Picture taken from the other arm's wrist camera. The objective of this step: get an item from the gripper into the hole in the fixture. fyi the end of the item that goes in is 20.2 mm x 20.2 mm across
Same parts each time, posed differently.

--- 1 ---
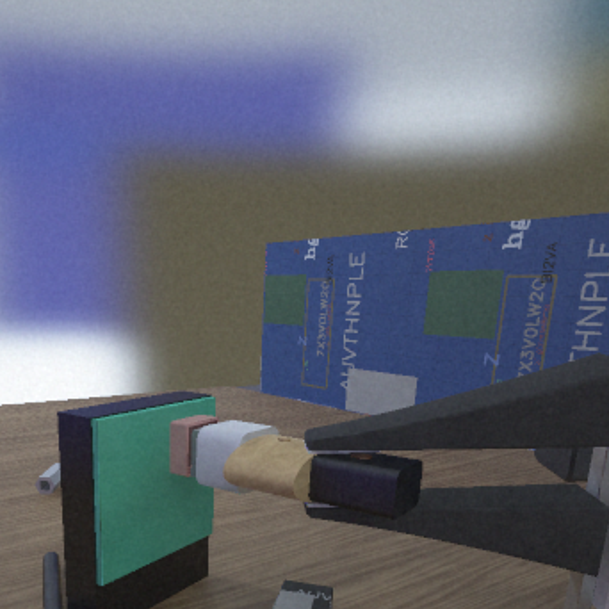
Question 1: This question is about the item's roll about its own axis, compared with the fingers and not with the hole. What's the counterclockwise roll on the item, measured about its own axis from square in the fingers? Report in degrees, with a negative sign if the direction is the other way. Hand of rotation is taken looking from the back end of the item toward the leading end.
-7

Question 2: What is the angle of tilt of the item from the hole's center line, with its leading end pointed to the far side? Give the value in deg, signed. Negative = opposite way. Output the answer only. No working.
0

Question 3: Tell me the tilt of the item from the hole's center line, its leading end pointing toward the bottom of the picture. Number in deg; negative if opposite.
0

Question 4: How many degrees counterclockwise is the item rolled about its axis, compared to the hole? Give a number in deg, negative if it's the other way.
-1

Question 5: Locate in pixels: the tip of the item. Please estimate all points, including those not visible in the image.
[205, 449]

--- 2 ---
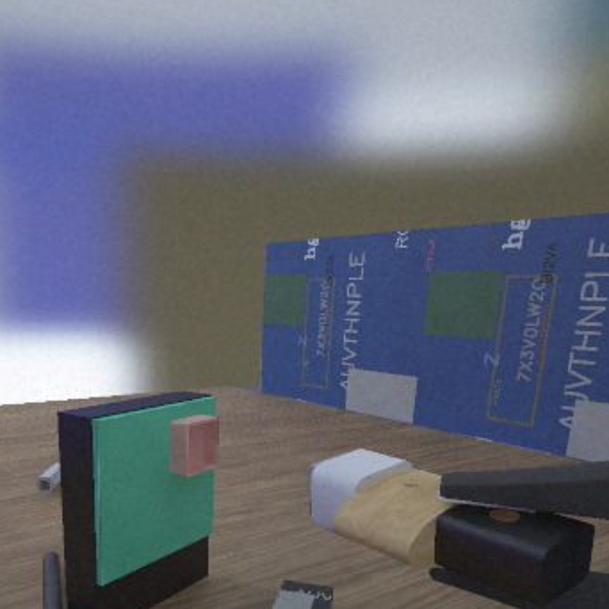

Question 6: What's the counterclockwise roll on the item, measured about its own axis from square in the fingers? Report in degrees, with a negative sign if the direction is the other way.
8

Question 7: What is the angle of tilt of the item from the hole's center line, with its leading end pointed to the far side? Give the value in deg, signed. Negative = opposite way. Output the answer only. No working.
18

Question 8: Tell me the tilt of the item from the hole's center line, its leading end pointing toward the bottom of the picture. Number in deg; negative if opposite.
-5

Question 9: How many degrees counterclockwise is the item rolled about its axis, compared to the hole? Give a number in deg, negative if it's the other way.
8

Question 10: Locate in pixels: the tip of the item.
[327, 482]

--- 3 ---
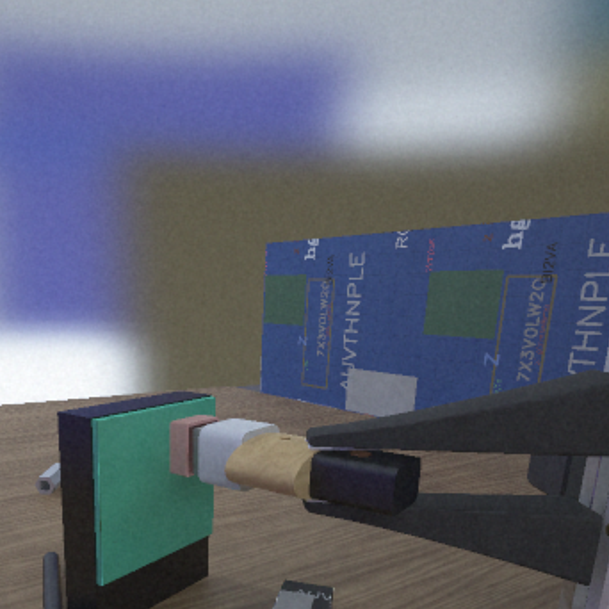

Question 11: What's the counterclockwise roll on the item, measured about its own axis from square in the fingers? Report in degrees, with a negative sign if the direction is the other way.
0

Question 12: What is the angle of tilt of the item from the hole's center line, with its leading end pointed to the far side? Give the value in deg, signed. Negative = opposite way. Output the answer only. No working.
0

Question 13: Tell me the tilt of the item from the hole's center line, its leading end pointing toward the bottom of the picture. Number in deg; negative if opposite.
0

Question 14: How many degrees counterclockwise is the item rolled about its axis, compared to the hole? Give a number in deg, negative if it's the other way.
0

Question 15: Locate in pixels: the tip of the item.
[206, 447]

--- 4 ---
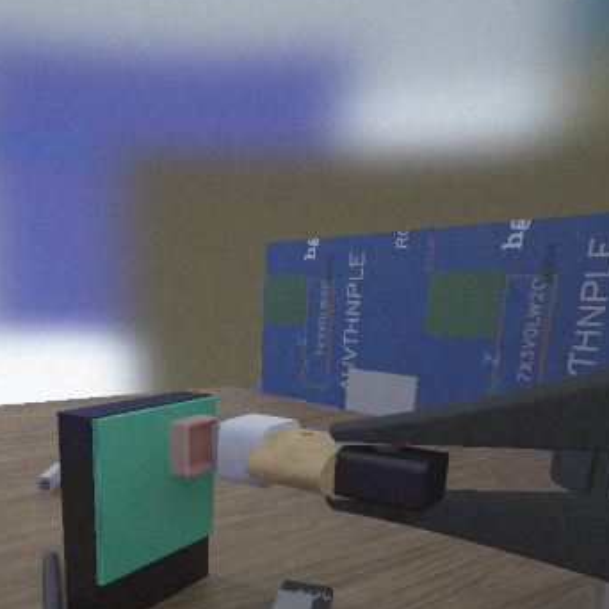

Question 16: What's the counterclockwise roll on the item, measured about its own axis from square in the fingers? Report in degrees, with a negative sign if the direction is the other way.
0

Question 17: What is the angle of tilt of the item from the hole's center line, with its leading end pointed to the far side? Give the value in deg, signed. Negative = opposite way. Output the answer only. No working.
0

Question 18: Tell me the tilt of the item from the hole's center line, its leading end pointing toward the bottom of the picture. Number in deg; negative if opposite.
0

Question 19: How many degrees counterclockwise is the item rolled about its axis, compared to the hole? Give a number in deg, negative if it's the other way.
0

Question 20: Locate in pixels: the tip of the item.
[225, 443]

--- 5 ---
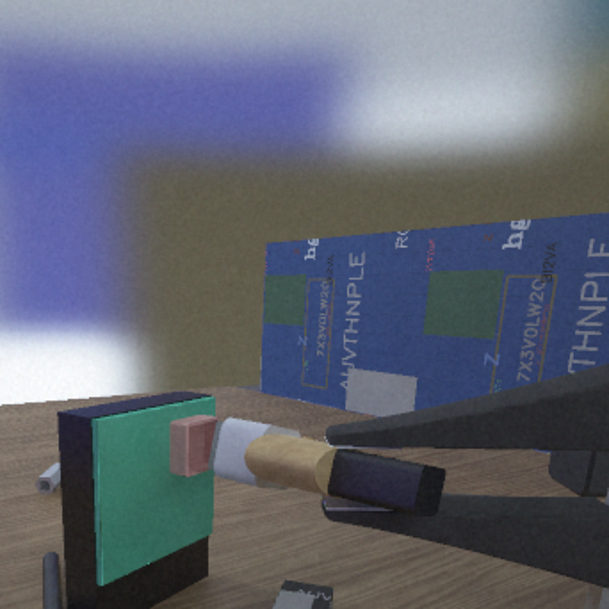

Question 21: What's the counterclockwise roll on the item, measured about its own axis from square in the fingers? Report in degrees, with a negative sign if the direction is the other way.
-17

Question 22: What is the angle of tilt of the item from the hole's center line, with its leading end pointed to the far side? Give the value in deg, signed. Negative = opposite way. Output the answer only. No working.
2

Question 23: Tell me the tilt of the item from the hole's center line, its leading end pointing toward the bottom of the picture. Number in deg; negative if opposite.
-1

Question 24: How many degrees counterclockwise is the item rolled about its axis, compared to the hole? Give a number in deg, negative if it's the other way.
-15

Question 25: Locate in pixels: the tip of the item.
[225, 446]

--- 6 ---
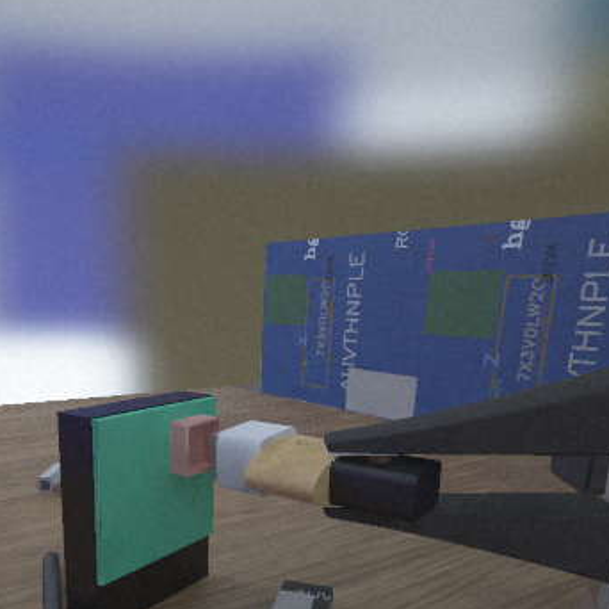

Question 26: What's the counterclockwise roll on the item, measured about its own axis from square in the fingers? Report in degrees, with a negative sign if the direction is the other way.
1

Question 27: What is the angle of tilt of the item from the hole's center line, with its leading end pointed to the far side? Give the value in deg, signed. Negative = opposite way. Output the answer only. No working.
1

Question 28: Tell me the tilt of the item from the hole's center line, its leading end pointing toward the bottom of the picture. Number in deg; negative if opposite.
0

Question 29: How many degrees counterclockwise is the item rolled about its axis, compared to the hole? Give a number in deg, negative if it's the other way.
4

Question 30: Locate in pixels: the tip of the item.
[224, 450]
